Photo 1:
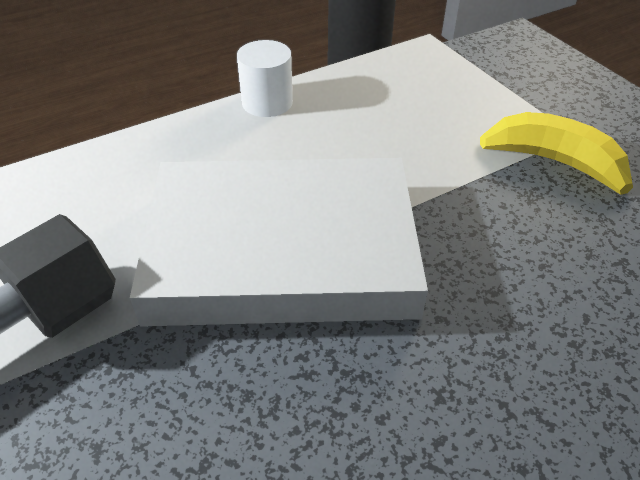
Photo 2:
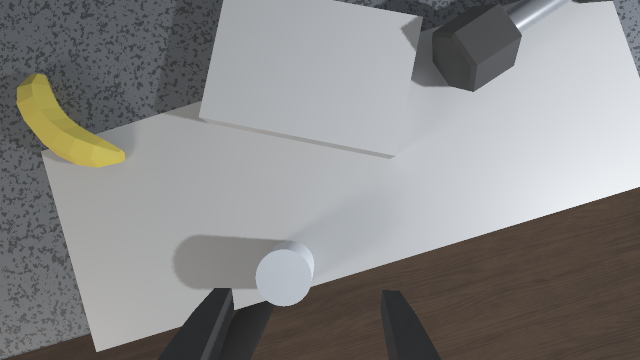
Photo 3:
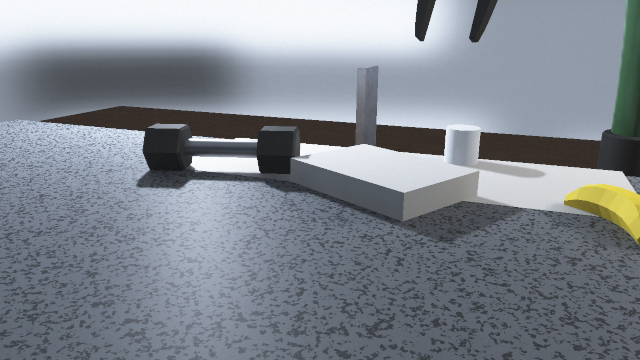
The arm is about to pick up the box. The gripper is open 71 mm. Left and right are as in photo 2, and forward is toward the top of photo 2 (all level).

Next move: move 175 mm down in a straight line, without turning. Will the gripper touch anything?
Yes
